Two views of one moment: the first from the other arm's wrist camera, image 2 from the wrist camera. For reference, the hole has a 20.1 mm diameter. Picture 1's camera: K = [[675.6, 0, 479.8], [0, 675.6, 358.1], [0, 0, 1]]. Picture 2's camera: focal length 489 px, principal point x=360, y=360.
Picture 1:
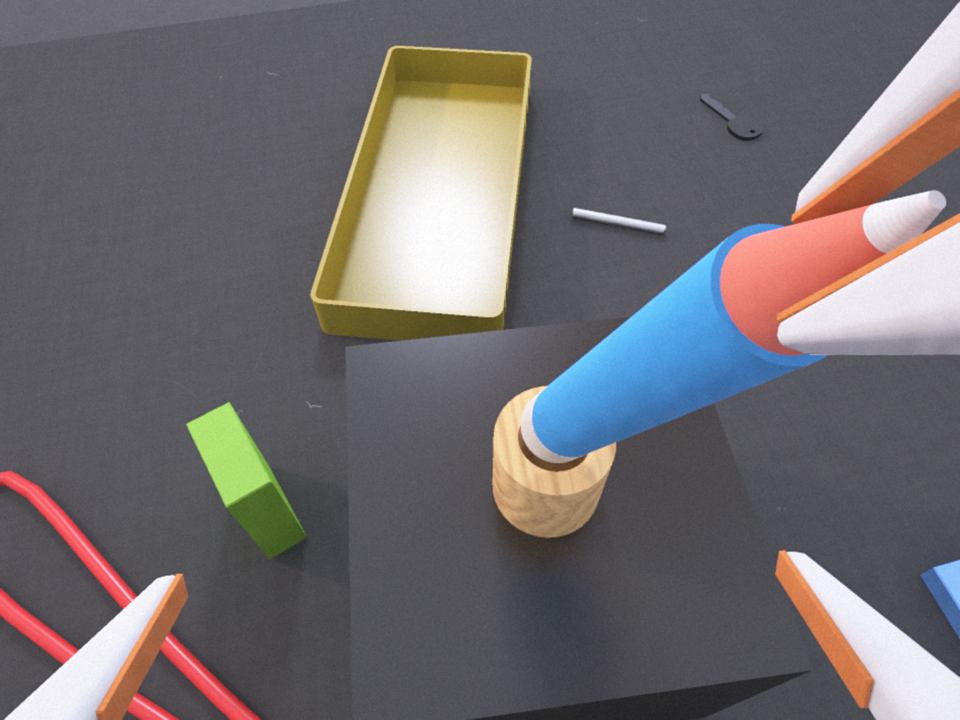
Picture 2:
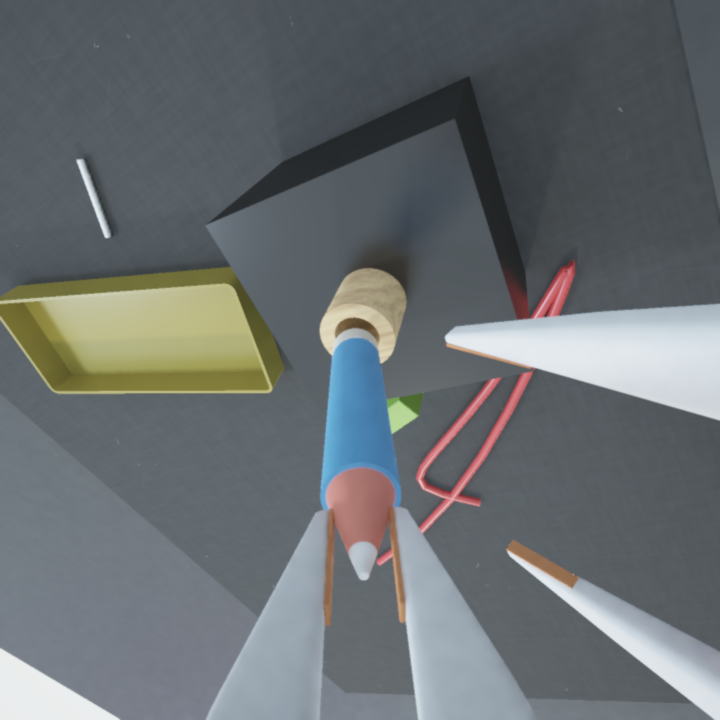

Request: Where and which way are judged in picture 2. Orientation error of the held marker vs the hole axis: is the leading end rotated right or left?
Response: Left
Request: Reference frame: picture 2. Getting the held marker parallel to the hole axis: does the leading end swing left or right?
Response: Right
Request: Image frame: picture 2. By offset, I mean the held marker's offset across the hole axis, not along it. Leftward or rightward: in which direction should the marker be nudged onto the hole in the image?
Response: Leftward
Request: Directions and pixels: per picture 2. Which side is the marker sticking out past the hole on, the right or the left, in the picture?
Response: right
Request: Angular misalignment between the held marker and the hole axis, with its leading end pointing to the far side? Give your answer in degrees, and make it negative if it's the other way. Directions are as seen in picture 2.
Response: 20
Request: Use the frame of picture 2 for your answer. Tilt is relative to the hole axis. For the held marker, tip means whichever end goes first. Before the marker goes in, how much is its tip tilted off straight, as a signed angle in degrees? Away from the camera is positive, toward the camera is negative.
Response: +20°
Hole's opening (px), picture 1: x=554, y=437
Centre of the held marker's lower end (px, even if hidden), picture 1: x=554, y=427
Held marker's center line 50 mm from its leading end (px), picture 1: x=630, y=382
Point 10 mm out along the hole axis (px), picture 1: x=558, y=420
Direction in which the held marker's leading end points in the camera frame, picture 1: [-0.18, 0.27, 0.95]
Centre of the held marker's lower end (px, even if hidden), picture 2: x=355, y=349
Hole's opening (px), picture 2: x=357, y=337
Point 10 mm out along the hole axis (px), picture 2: x=351, y=350
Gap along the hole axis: 8 mm
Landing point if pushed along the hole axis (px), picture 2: x=360, y=338
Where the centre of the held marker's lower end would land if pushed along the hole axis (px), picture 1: x=552, y=441
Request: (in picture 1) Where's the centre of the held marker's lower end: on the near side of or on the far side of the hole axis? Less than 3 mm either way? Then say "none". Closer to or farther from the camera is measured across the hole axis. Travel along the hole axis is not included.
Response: none
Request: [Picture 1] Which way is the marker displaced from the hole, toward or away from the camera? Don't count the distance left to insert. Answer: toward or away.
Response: toward
